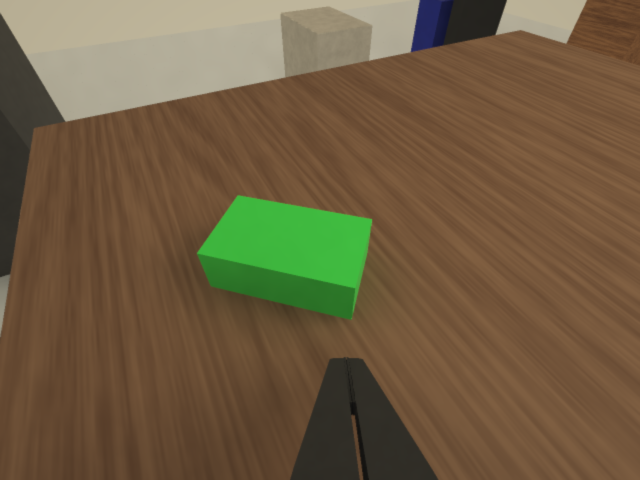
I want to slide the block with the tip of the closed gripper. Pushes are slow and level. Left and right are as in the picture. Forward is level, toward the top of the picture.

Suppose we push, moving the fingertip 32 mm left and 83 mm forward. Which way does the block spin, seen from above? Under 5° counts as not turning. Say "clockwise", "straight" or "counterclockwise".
counterclockwise
